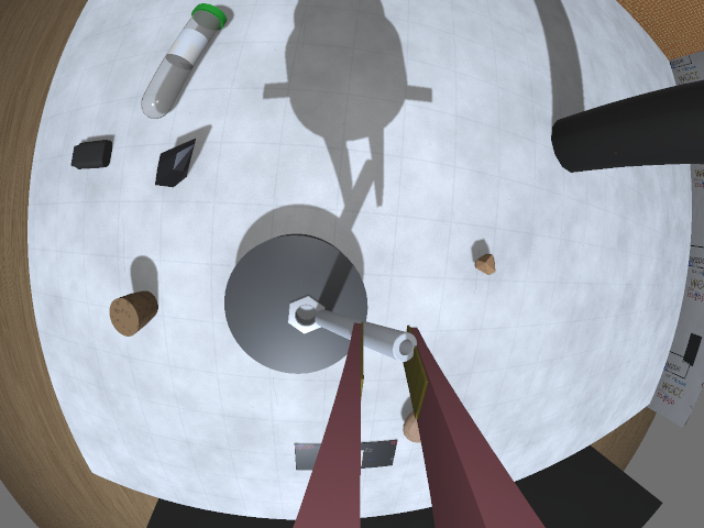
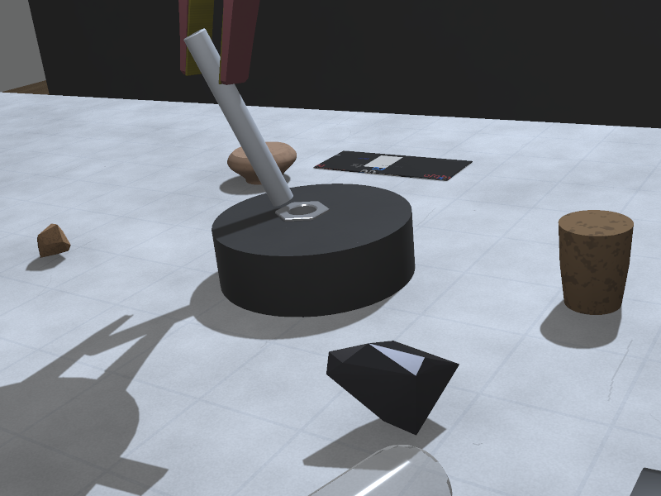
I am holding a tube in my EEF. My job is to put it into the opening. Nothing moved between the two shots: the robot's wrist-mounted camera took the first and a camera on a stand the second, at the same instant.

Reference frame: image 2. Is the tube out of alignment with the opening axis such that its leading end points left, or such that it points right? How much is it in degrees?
Right, 20°
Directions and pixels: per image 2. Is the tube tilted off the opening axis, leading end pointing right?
Yes
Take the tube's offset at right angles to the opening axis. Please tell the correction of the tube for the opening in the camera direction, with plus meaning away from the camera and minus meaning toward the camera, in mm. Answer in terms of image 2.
-6 mm
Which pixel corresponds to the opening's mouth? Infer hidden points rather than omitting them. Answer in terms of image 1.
[306, 315]
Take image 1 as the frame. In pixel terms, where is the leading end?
[323, 318]
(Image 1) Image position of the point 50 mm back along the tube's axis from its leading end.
[359, 331]
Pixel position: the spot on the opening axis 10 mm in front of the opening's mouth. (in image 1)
[306, 320]
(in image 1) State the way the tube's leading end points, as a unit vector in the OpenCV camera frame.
[-0.45, 0.06, 0.89]
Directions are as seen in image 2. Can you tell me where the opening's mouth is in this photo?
[302, 209]
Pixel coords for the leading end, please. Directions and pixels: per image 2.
[283, 200]
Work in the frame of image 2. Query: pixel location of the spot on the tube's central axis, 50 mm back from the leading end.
[233, 106]
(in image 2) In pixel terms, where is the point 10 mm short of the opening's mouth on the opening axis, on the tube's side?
[299, 189]
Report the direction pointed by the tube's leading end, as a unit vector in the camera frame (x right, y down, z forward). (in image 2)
[0.43, 0.83, 0.36]
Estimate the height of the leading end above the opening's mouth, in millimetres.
3 mm
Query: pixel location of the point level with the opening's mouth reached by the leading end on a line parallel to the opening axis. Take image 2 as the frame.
[284, 207]
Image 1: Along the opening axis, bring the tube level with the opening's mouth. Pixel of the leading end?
[322, 316]
